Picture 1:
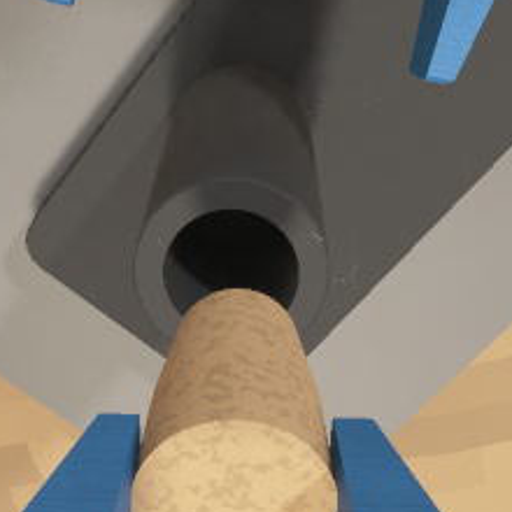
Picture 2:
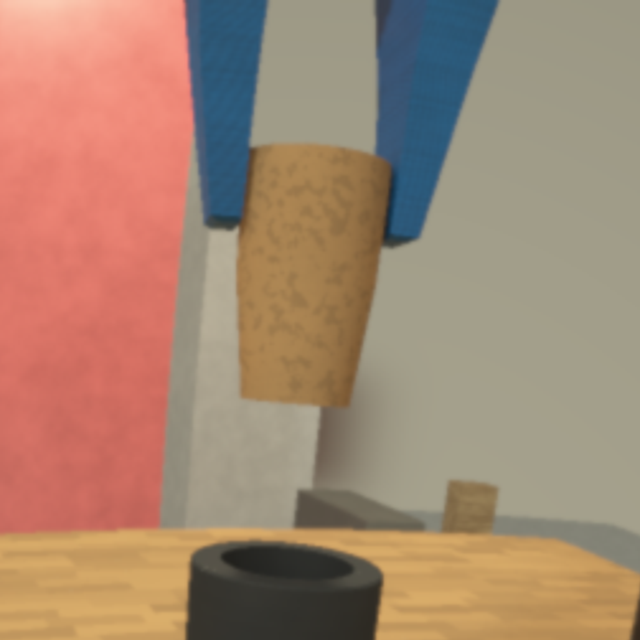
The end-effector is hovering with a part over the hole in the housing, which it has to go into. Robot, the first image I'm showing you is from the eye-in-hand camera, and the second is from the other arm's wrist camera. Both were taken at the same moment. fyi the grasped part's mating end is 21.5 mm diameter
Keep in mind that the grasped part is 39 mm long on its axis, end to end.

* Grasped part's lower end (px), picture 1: (237, 344)
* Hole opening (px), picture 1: (231, 275)
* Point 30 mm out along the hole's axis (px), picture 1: (225, 360)
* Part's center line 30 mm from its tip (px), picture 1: (235, 462)
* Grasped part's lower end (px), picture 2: (295, 401)
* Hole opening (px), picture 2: (287, 561)
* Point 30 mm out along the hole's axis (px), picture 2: (306, 380)
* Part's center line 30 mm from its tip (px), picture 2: (311, 216)
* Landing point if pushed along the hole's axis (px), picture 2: (279, 562)
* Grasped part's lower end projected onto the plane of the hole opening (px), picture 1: (240, 271)
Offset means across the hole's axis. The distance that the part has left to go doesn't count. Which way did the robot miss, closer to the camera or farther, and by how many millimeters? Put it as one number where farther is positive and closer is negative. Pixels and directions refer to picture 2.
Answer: -1.0 mm
